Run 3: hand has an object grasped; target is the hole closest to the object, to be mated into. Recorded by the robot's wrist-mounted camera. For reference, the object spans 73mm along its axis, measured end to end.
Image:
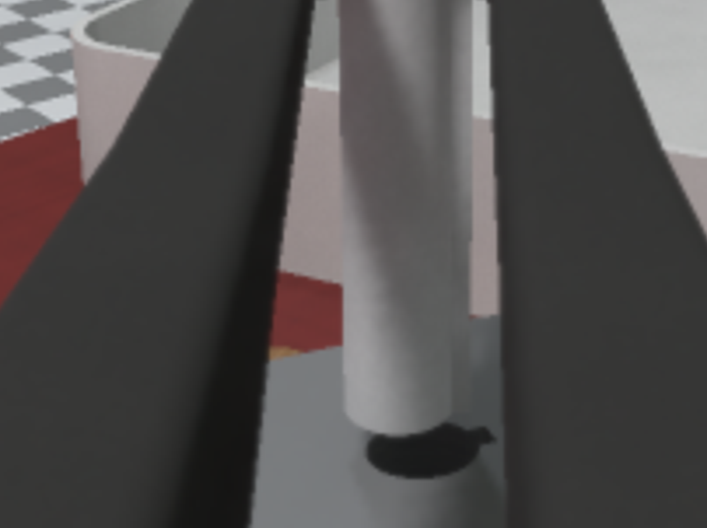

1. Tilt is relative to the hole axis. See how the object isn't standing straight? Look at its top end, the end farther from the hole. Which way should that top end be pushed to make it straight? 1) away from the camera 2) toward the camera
1
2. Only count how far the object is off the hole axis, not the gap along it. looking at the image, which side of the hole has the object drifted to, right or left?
left
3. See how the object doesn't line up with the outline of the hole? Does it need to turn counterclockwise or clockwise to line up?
counterclockwise
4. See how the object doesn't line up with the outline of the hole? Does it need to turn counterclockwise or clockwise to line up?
counterclockwise
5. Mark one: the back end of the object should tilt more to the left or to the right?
left
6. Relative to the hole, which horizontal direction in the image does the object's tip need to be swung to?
Right
